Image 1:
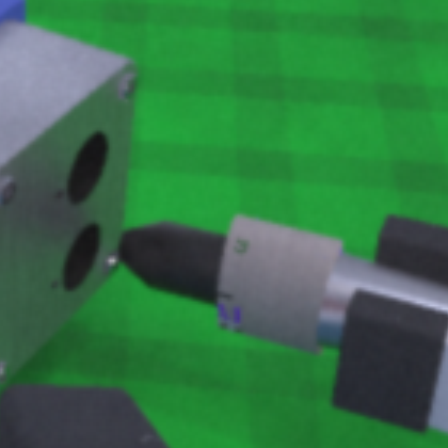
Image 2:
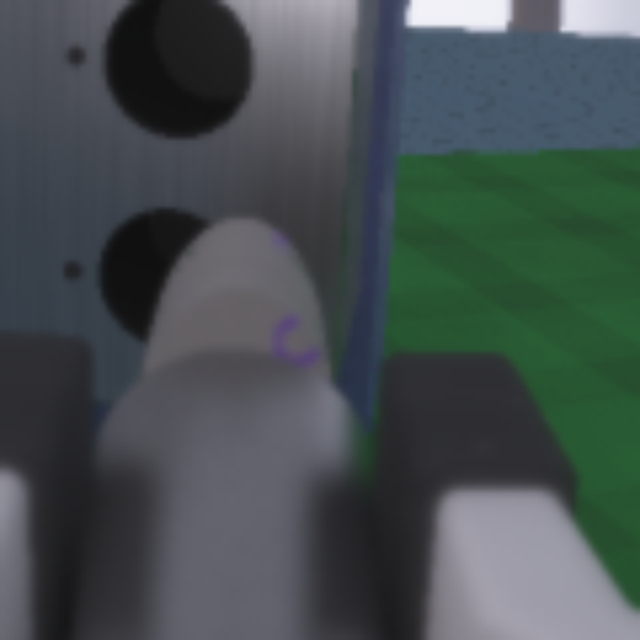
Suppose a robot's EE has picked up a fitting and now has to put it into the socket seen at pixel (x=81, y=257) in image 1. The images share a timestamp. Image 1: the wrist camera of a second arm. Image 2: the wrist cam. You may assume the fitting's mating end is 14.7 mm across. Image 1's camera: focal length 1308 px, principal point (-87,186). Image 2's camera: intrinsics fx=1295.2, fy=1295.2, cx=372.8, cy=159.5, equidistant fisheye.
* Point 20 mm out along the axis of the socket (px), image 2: (122,348)
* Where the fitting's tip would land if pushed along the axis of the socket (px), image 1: (102,236)
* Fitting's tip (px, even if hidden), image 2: (240,300)

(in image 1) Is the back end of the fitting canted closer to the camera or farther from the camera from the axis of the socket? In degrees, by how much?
Farther, 5 deg

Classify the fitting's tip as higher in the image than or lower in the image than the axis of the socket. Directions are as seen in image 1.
Higher
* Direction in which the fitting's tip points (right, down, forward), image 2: [-0.09, -0.18, 0.98]
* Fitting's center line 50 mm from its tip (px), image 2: (231,526)
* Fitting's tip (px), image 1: (123,244)

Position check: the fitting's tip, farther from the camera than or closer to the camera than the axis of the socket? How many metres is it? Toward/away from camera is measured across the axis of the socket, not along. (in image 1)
Farther, 0.0059 m

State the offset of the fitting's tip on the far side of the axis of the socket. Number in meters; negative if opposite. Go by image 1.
0.0059
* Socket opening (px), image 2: (170,280)

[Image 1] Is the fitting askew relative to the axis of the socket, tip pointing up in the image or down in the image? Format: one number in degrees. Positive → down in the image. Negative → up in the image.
8
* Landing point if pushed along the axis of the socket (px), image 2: (248,284)
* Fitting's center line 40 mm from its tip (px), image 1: (314,294)
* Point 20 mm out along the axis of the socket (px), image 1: (167,294)

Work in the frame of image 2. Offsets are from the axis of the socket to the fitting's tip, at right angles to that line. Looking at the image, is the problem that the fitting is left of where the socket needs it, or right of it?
It's right of it.
